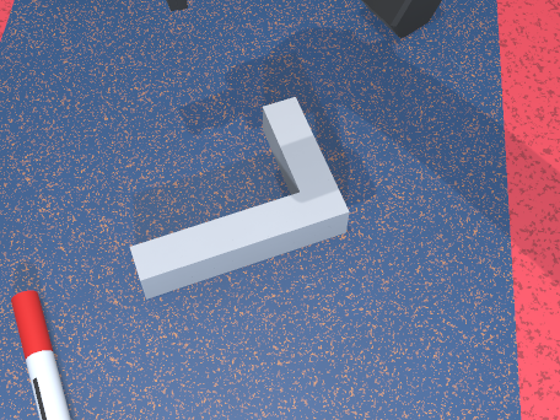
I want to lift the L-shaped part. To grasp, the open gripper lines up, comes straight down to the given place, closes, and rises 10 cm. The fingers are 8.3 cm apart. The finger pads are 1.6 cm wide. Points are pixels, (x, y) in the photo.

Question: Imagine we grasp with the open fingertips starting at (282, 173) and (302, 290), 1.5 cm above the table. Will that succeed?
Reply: No
